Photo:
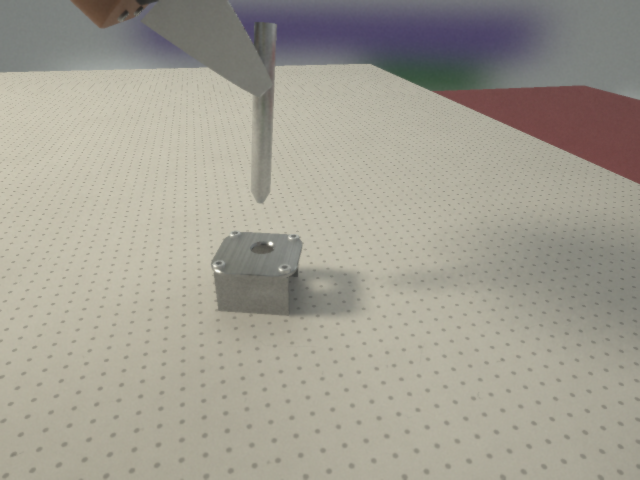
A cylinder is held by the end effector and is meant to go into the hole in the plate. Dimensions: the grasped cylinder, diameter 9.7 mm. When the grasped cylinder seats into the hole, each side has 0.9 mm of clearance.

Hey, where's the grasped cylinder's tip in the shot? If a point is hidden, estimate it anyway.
(260, 202)
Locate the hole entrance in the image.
(262, 247)
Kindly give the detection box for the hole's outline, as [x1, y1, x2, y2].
[251, 242, 273, 253]
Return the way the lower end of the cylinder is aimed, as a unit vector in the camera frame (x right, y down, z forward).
[-0.08, 0.93, 0.36]
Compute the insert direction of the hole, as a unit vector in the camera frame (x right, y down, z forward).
[-0.02, 0.87, 0.50]
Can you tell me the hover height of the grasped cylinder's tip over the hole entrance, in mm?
26.2 mm
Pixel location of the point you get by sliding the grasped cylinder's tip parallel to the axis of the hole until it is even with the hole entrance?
(262, 247)
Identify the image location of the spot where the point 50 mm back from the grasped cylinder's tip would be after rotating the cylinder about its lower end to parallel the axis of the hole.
(254, 99)
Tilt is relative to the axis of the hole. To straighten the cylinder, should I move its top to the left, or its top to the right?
Top to the left
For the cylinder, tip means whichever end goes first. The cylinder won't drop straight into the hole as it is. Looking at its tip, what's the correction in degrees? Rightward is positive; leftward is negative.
+4.8°
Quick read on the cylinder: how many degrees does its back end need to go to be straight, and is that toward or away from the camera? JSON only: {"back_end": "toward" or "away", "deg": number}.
{"back_end": "toward", "deg": 8.0}
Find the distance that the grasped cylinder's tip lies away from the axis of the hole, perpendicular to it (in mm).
0.2 mm
